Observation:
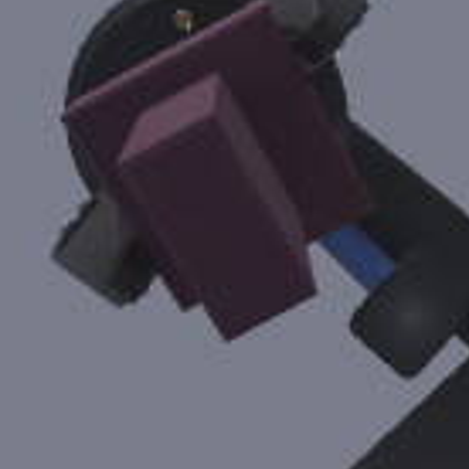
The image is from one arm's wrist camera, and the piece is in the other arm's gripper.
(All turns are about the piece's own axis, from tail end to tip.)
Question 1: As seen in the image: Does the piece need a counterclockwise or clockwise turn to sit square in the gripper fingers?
counterclockwise

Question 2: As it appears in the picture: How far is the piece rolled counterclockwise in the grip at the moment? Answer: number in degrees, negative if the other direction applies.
-22
